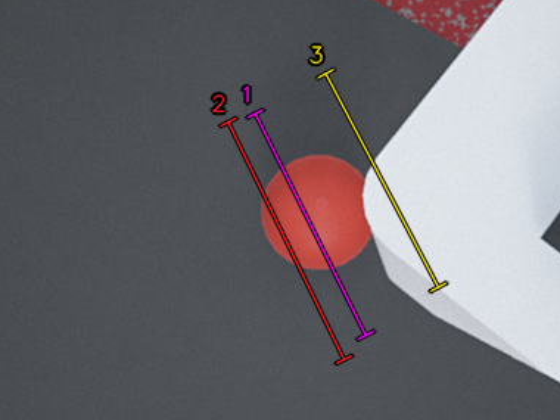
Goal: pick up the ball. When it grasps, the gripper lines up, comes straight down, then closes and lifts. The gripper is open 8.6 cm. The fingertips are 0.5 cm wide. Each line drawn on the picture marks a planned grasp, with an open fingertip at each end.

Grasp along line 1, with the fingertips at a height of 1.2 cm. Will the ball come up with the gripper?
Yes
